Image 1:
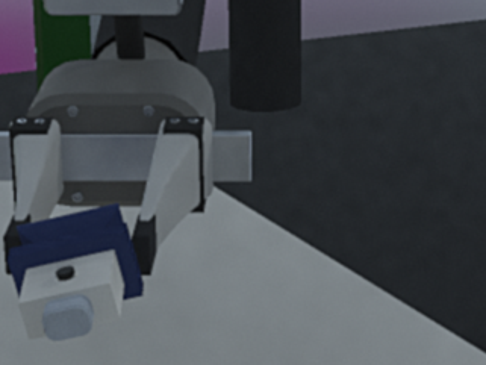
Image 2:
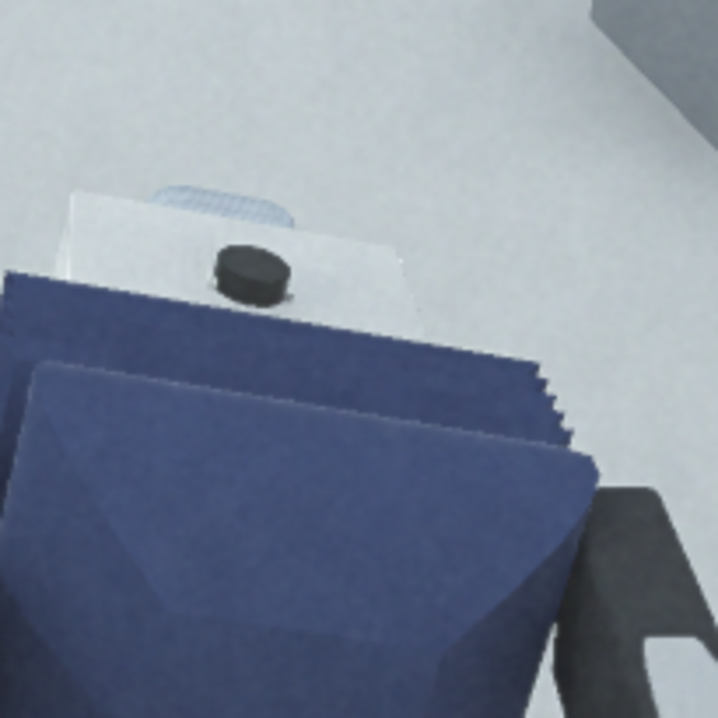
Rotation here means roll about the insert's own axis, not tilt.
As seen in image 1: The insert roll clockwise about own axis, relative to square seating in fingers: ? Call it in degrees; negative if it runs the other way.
-12
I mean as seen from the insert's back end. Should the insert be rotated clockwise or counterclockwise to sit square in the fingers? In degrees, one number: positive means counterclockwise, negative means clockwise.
12
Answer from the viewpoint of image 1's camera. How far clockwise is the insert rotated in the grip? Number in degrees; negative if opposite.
-12
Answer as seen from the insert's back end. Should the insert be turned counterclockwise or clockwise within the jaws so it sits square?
counterclockwise
